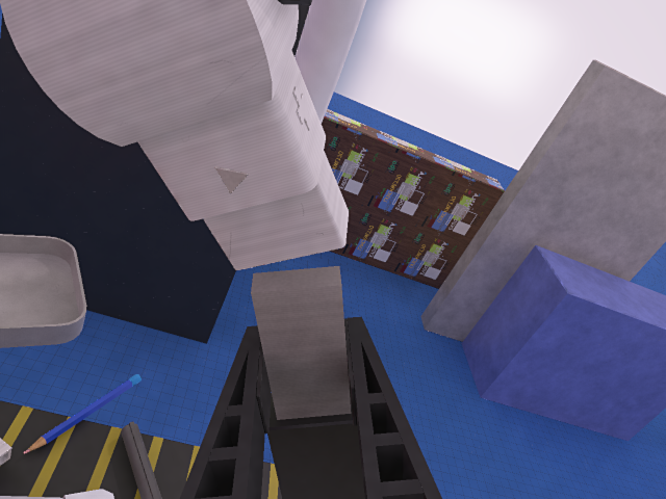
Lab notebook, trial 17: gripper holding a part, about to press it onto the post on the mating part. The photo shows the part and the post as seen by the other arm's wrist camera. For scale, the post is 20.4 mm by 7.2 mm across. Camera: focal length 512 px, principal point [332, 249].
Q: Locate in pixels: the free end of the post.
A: [296, 279]
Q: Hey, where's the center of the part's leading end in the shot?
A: [292, 240]
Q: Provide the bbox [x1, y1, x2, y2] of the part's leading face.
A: [234, 210, 349, 272]
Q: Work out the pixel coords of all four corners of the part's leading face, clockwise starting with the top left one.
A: [246, 234], [349, 210], [345, 248], [234, 272]
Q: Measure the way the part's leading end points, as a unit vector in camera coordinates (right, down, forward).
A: [0.33, 0.73, 0.60]
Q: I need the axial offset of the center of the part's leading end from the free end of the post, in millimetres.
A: 7.3 mm
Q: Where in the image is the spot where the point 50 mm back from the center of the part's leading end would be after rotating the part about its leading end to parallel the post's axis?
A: [260, 3]
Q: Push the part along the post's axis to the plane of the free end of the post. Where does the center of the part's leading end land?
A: [296, 266]
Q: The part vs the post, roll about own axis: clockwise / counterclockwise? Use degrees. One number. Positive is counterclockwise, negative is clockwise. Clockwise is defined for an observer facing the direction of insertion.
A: -9
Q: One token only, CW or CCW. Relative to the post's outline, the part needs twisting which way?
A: CCW
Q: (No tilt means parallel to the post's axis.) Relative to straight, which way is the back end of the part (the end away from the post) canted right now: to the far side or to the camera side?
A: Camera side
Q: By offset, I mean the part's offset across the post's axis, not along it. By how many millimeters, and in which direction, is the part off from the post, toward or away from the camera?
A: 5.0 mm away from the camera
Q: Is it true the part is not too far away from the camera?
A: No
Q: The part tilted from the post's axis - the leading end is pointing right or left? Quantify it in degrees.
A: right, 16 deg
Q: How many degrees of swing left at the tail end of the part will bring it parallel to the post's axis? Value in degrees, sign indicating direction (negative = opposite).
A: -16
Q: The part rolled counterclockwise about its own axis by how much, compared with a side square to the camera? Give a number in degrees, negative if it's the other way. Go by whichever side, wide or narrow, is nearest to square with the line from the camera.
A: -25
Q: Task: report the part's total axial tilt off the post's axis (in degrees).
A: 16 deg
